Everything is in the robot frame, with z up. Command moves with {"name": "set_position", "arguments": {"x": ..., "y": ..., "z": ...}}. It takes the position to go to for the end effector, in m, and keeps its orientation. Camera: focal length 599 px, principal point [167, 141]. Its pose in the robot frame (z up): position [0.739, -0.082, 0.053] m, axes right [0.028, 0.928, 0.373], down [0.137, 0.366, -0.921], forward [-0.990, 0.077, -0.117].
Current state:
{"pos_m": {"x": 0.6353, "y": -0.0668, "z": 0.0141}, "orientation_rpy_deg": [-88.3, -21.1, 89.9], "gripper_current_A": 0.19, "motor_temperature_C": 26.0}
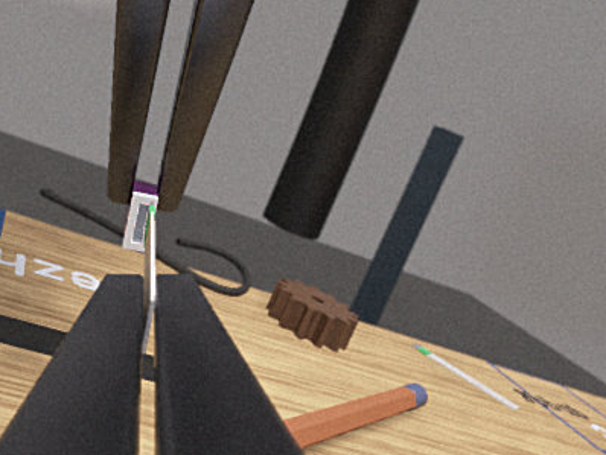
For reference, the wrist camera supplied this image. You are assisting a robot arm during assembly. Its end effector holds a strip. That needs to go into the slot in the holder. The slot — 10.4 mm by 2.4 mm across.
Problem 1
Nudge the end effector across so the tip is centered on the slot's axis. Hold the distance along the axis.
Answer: {"name": "set_position", "arguments": {"x": 0.6354, "y": -0.0679, "z": 0.0104}}
